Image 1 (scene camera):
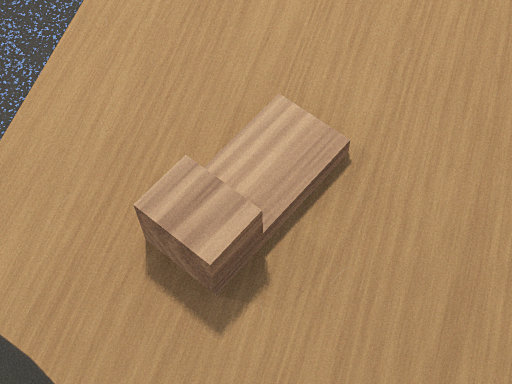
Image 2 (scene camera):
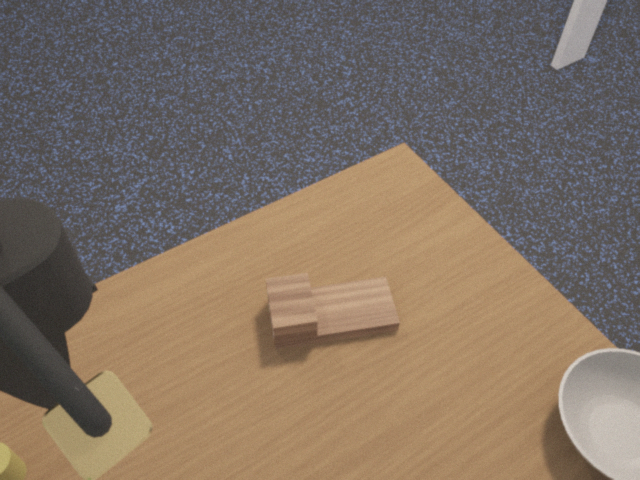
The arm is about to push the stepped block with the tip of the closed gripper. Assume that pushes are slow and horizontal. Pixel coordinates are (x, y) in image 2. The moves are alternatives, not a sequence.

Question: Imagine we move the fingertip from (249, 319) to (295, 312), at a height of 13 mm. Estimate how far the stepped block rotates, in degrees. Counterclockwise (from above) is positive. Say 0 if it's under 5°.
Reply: 0

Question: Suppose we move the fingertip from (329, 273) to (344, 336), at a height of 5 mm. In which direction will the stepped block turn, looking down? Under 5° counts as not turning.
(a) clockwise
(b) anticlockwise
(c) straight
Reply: a

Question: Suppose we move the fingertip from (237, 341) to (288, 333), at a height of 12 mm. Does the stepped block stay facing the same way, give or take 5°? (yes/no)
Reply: no

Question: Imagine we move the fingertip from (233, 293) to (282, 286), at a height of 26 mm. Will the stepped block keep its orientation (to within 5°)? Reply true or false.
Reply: false

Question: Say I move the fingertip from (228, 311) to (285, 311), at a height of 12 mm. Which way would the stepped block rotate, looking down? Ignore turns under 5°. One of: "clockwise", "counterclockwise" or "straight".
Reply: straight
